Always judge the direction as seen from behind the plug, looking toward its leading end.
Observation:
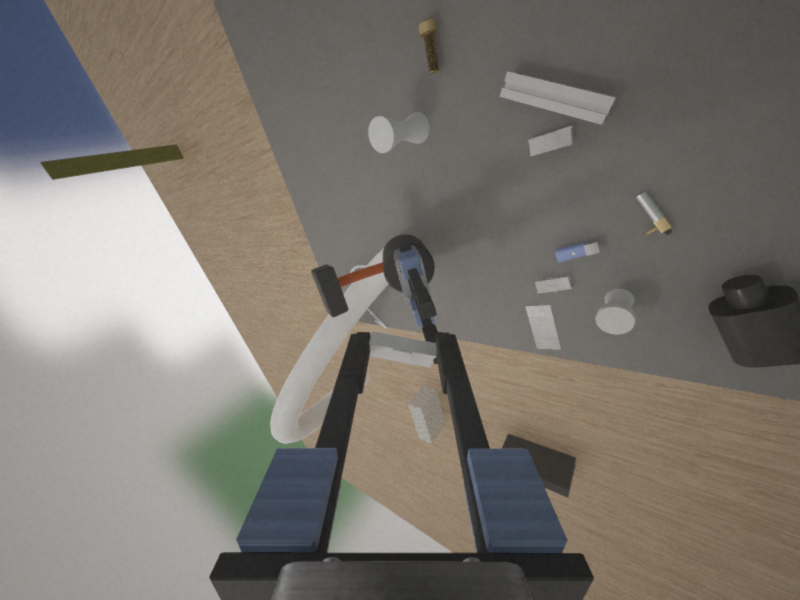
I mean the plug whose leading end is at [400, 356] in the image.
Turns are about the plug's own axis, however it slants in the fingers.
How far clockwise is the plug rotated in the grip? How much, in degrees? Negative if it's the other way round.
+8.5
